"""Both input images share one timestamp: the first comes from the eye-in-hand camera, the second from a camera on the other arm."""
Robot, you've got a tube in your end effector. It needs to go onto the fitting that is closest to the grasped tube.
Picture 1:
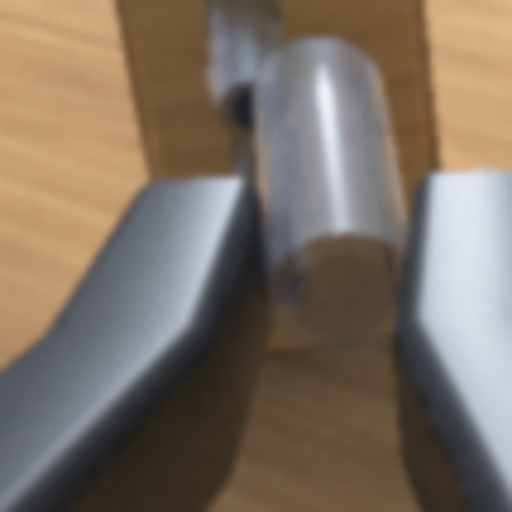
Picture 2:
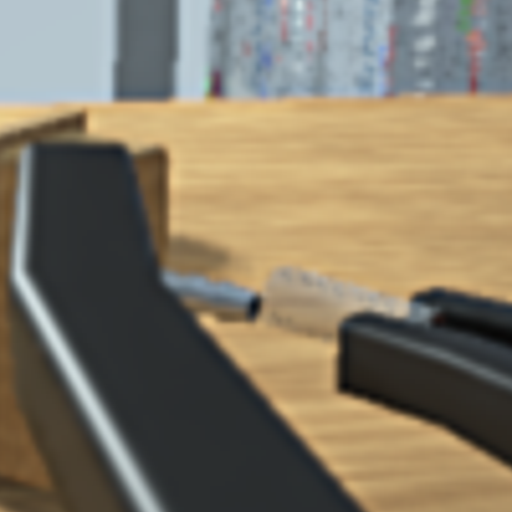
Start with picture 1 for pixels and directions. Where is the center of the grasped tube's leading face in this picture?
[318, 93]

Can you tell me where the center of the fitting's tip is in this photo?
[252, 111]

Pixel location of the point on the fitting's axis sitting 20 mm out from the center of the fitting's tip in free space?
[262, 224]

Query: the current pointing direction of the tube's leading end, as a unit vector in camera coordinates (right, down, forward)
[-0.19, -0.57, 0.80]

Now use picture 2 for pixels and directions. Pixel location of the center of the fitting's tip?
[254, 308]

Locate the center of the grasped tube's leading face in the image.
[274, 294]

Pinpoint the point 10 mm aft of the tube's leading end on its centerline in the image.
[325, 310]

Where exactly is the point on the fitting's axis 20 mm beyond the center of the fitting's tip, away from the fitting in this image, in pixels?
[362, 332]

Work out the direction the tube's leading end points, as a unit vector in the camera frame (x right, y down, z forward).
[-0.83, -0.26, 0.49]

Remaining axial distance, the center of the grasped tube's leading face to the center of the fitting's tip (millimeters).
0.8 mm

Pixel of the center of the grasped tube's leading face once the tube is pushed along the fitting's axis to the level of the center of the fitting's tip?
[270, 293]

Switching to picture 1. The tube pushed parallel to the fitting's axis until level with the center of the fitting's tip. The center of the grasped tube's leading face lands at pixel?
[317, 89]

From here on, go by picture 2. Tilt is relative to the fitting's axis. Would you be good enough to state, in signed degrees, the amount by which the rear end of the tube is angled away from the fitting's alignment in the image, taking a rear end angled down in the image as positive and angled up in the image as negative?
+5°

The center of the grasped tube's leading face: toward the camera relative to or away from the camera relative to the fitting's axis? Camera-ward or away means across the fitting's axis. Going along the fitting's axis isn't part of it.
Away

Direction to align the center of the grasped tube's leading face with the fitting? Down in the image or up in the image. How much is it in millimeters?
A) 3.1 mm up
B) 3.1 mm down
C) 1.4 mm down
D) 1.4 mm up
B

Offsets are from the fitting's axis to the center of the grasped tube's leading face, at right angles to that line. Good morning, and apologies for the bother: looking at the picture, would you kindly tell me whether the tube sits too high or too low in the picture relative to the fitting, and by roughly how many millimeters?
Too high, by 3.1 mm

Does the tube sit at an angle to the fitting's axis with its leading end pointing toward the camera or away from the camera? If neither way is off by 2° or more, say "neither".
neither
